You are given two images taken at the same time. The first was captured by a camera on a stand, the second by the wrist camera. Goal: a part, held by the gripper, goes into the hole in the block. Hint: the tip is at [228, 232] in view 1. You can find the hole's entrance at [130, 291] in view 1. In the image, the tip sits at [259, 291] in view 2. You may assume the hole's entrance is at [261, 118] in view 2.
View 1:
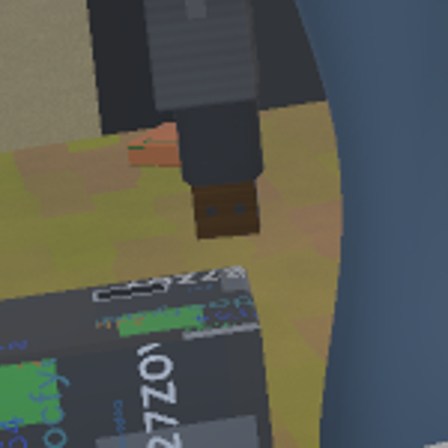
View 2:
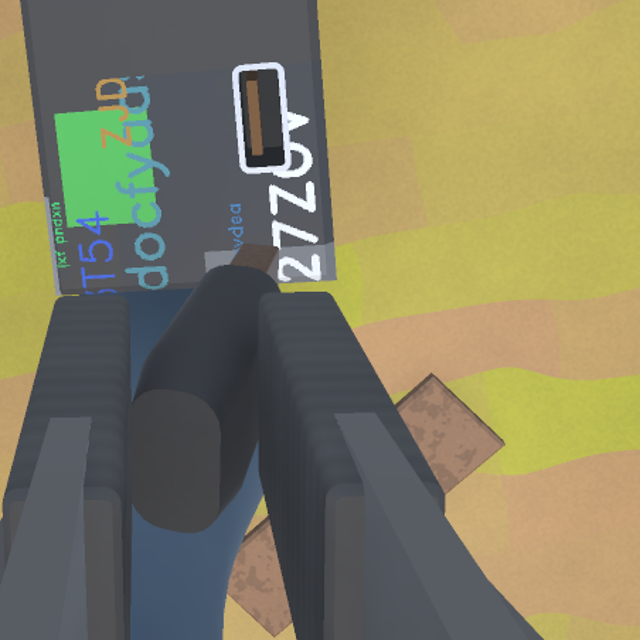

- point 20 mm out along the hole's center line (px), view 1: [118, 188]
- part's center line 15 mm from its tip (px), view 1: [221, 159]
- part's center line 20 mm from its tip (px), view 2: [223, 362]
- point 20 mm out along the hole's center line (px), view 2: [262, 151]
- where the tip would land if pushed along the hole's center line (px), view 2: [259, 266]
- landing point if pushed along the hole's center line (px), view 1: [233, 279]
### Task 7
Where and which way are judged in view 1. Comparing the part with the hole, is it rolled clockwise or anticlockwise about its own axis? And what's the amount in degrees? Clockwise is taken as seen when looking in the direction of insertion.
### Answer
6° clockwise
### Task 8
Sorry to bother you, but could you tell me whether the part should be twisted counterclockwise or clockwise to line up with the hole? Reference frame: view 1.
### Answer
Counterclockwise
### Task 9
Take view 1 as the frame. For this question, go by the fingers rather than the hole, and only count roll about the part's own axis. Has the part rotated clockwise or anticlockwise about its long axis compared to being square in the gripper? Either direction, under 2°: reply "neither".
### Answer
neither
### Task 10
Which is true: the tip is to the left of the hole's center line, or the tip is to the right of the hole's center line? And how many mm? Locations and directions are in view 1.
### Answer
19.4 mm right
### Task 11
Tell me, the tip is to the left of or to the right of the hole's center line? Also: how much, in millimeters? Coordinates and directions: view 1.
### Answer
19.4 mm right
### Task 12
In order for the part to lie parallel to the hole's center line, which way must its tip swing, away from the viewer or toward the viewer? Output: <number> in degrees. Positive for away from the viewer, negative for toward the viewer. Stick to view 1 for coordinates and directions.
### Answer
-10
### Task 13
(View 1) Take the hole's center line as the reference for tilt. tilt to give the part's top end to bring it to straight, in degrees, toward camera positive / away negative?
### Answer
-10°
